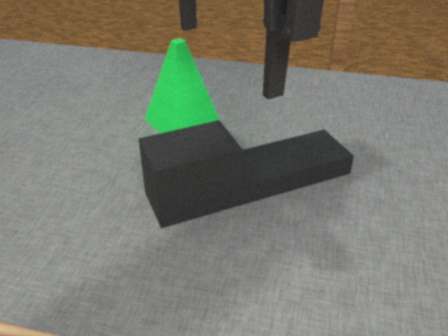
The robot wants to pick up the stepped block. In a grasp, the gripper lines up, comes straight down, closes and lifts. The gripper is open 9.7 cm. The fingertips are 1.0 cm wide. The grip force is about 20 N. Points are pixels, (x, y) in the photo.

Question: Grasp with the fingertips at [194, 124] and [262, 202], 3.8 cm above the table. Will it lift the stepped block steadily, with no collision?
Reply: Yes
